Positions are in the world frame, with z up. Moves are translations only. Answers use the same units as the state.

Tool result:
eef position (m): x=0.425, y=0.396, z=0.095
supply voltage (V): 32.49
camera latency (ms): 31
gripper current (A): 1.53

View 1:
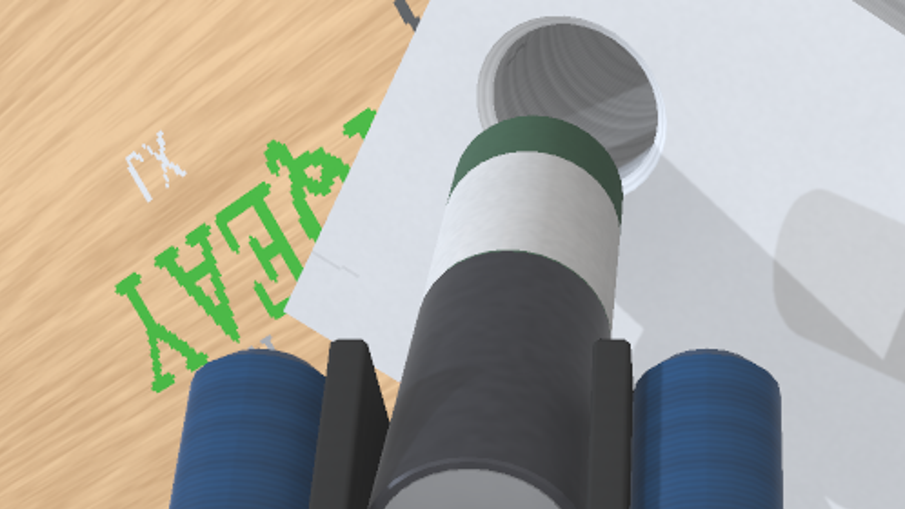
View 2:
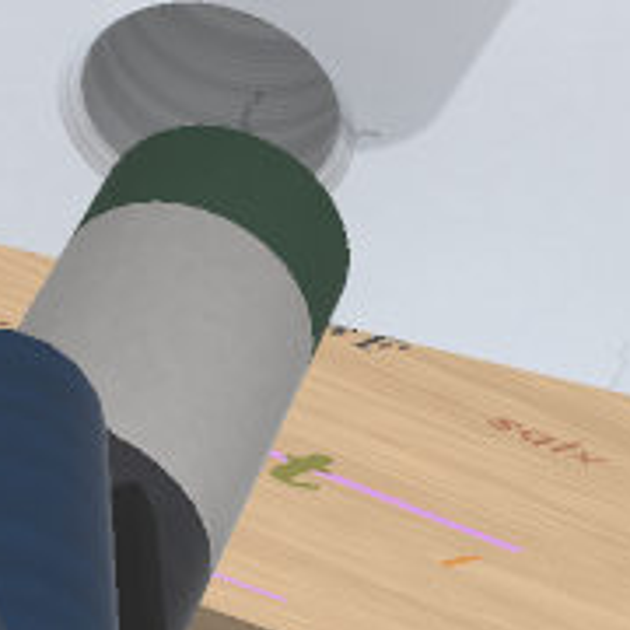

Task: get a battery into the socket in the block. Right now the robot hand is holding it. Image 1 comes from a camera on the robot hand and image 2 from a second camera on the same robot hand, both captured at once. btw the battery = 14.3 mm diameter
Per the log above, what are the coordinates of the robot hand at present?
x=0.425, y=0.396, z=0.095

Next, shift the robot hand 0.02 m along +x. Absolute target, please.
x=0.445, y=0.396, z=0.095
